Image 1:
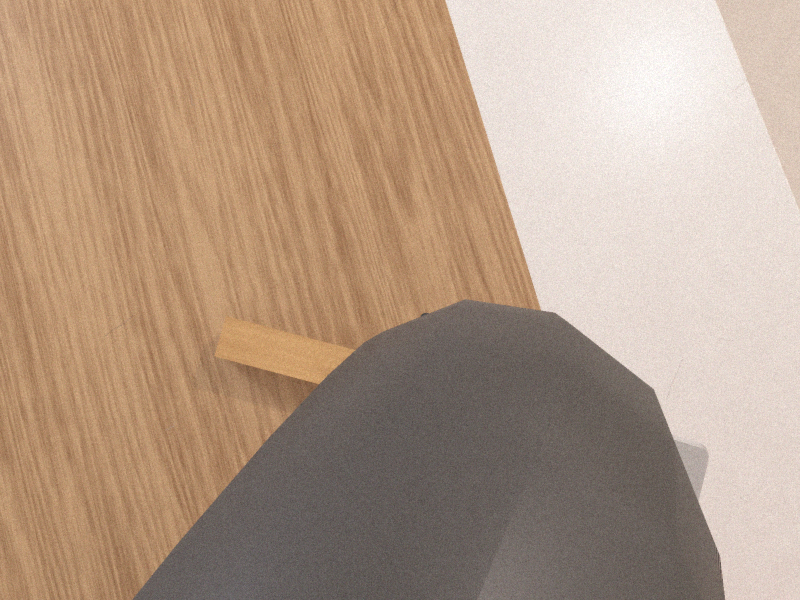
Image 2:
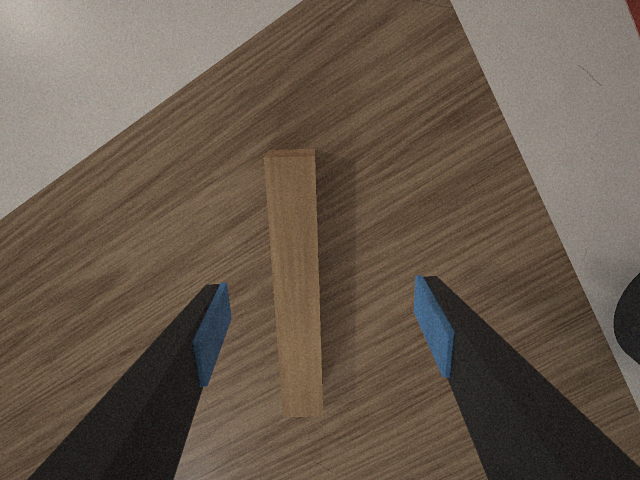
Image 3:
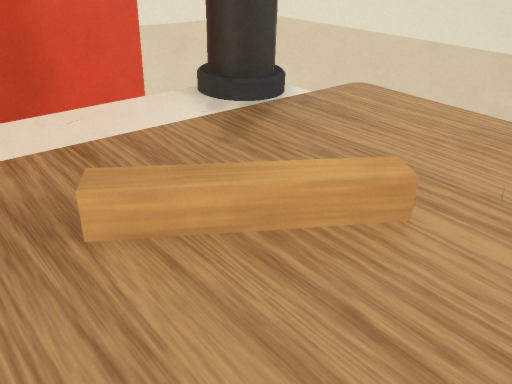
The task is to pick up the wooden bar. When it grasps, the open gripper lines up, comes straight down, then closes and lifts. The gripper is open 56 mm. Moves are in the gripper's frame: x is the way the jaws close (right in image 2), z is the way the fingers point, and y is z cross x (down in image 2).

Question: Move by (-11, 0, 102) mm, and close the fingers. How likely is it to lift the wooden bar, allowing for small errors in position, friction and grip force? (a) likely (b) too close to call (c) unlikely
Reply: b

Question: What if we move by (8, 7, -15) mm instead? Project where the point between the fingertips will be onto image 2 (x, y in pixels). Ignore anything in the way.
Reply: (351, 344)

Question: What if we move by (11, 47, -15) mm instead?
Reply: (363, 454)

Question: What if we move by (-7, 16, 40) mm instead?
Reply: (304, 286)

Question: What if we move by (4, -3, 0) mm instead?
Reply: (336, 288)
